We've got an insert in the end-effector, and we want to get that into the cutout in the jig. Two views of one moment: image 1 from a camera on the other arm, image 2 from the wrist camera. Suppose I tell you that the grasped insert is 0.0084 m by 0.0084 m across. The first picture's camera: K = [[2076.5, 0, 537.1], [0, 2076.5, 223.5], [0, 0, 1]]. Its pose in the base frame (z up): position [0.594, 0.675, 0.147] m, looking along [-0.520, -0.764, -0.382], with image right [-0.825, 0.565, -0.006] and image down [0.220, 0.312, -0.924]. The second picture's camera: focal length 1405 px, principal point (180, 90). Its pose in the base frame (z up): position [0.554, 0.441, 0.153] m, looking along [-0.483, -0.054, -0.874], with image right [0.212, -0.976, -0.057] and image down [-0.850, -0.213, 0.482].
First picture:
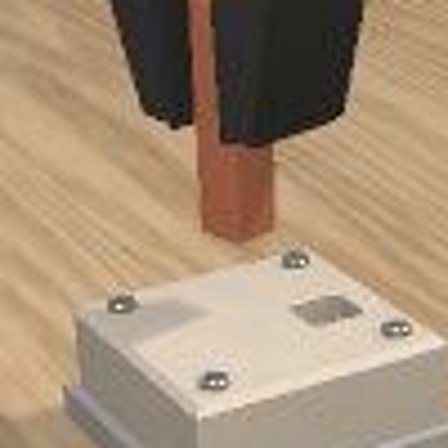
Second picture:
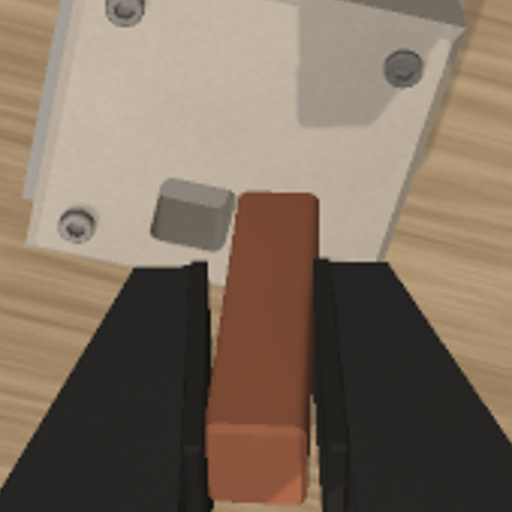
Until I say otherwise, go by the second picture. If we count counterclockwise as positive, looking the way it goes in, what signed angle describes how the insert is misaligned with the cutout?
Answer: 15°

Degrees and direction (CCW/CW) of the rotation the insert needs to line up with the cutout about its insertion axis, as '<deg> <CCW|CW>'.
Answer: 15 CW

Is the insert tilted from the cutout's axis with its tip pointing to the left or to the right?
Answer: Right

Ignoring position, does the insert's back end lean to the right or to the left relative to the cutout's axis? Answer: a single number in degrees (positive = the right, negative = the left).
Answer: -3

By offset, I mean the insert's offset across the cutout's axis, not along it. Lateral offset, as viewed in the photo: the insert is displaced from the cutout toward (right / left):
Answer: Right

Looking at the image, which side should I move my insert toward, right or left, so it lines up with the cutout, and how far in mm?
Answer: Left, 9.4 mm

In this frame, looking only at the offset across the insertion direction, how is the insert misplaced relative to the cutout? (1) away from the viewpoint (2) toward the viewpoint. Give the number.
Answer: 2

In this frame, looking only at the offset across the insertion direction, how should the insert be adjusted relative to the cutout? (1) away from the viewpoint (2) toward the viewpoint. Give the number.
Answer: 1
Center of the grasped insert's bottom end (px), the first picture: (238, 230)
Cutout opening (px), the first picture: (325, 309)
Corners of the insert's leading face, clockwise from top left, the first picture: (202, 230), (240, 215), (275, 229), (237, 246)
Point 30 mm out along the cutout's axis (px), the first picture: (316, 117)
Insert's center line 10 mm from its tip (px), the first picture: (236, 167)
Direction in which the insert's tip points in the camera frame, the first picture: [-0.02, 0.90, 0.43]
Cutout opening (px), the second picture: (193, 215)
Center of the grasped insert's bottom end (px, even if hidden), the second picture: (279, 223)
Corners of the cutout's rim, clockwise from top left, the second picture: (164, 176), (239, 192), (221, 254), (148, 238)
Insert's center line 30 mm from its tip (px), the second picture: (260, 415)
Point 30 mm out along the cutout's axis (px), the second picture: (178, 390)
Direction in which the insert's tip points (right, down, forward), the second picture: [0.11, -0.46, 0.88]
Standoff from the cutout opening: 0.0123 m
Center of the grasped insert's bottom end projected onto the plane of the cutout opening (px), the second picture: (278, 161)
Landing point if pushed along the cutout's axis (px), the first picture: (244, 307)

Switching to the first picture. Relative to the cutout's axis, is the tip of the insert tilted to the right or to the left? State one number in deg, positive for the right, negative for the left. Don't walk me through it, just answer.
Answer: -1
